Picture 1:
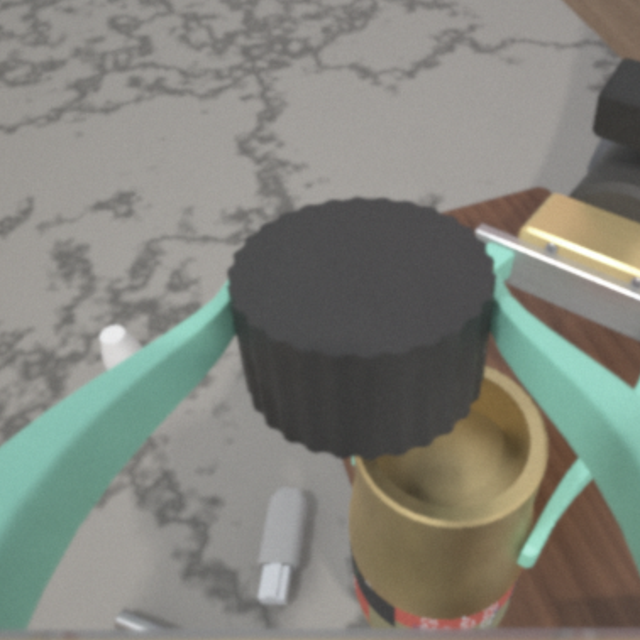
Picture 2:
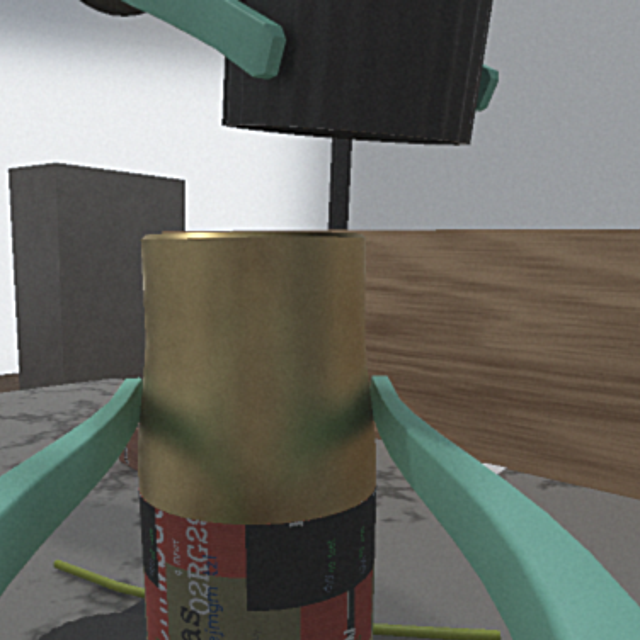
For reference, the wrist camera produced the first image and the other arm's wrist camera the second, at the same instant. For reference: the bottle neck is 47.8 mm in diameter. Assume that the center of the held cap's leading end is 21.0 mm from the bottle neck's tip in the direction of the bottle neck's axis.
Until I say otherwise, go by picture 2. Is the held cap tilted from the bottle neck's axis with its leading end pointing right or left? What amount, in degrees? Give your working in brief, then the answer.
Leading end at x=344, y=135
20 mm back along its center line: x=354, y=32
If it were straight, that would be at x=345, y=35
The difference has a component of 8.3 px right
At about 4.8 px/mm, that's 8.3 / 4.8 = 1.7 mm
Its back end leans asin(1.7 / 20) = 5° that way, so its leading end points left
Answer: Left, 5 degrees
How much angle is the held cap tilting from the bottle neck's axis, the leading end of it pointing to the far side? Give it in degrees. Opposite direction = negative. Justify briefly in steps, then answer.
Leading end at x=344, y=135
20 mm back along its center line: x=354, y=32
If it were straight, that would be at x=345, y=35
The difference has a component of 3.7 px to the near side
At about 1.52 px/mm, that's 3.7 / 1.52 = 2.4 mm
Its back end leans asin(2.4 / 20) = 7° that way, so its leading end points to the far side
Answer: 7
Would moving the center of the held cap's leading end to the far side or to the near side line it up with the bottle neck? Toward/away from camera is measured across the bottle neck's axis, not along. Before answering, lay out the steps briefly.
Picture 2: leading end at x=344, y=135, bottle neck at x=254, y=234
Picture 1: leading end at x=365, y=364, bottle neck at x=450, y=432
Let g be the gap along the axis, d the offset away from picture 2's camera, and s the offset to the right in picture 2
s ≈ 19.5 mm
In picture 2 it looks 20.8 mm out along the axis: 1.0 g - 0.02 d = 20.8
In picture 1 it looks 12.3 mm out along the axis: 0.52 g - 0.77 d + 0.37 s = 12.3
Solving: g = 21.0 mm, d = 7.5 mm
Answer: Near side
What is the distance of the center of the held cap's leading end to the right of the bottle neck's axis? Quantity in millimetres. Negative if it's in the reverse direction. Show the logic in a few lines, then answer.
Leading end at x=344, y=135, bottle neck at x=254, y=234
Gap along the axis ≈ 21.0 mm
Pushed straight on, it lands at x=343, y=235
Its miss has a component of 89.0 px right
Scale that way ≈ 4.57 px/mm
Offset = 89.0 / 4.57 = 19.5 mm
Answer: 19.5
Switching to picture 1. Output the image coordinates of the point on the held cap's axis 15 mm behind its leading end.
x=363, y=314
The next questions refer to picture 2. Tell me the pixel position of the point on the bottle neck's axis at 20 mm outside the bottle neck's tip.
x=252, y=135
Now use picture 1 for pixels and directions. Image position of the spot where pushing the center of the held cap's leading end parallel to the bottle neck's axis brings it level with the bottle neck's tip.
x=367, y=415
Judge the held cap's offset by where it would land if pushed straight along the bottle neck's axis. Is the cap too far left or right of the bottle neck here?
left
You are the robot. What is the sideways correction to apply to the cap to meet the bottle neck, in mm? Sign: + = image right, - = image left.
+20.5 mm
